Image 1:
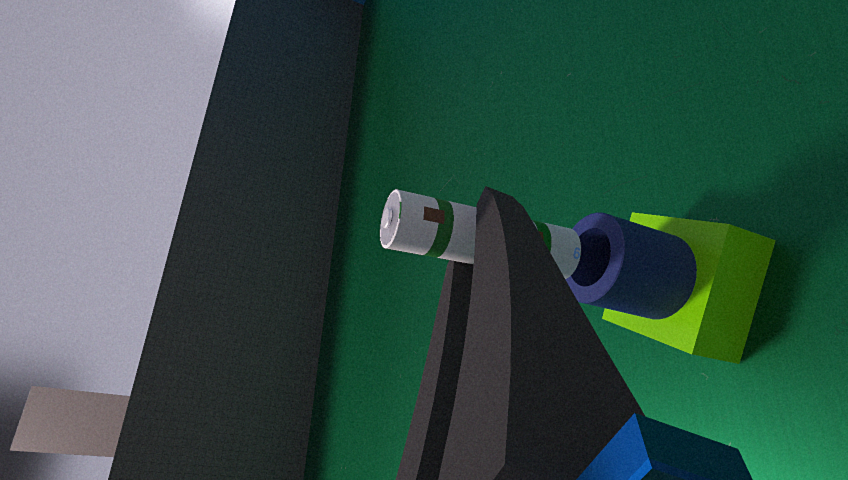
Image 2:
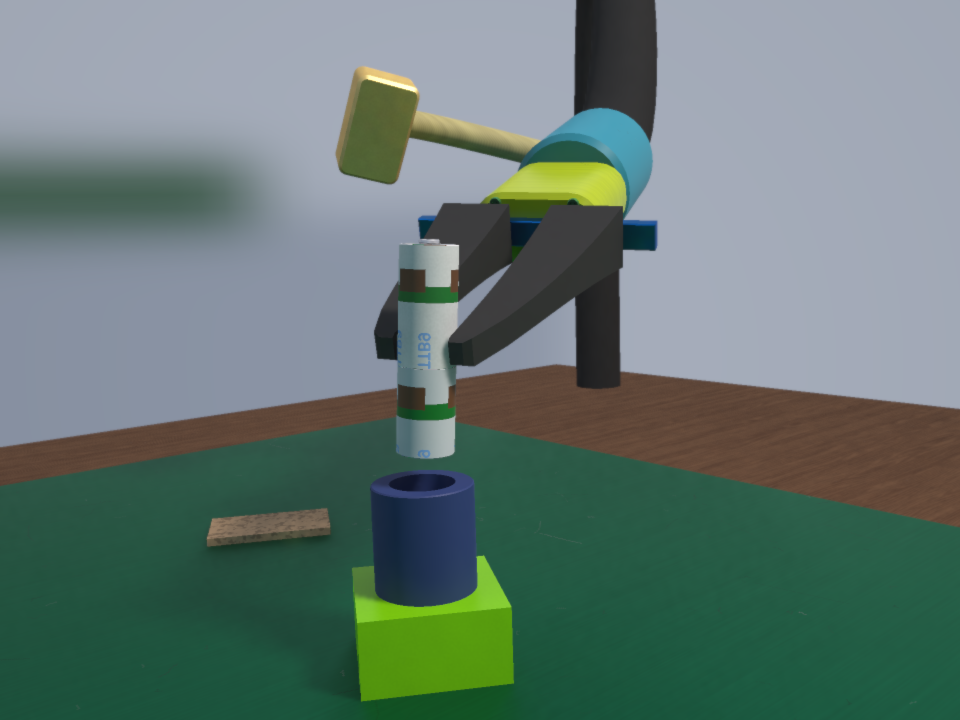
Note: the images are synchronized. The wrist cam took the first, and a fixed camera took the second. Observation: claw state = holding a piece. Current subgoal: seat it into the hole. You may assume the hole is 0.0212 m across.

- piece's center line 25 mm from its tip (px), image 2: (426, 373)
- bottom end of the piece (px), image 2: (425, 452)
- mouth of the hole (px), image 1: (588, 257)
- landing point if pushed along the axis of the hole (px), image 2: (426, 482)
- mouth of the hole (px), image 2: (422, 482)
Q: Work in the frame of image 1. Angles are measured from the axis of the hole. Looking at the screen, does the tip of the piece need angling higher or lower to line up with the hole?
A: Lower
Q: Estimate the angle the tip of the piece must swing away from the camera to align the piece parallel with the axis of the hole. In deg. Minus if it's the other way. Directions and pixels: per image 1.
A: 2
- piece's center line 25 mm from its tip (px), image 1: (502, 241)
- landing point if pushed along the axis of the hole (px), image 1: (586, 260)
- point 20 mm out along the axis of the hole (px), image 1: (543, 244)
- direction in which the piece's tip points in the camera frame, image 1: [0.92, 0.18, 0.36]
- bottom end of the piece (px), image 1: (564, 254)
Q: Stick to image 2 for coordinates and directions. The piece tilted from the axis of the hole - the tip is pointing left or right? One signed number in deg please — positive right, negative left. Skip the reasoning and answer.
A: -3
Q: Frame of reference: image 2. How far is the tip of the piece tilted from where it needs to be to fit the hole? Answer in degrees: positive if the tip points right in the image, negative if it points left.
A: -3°
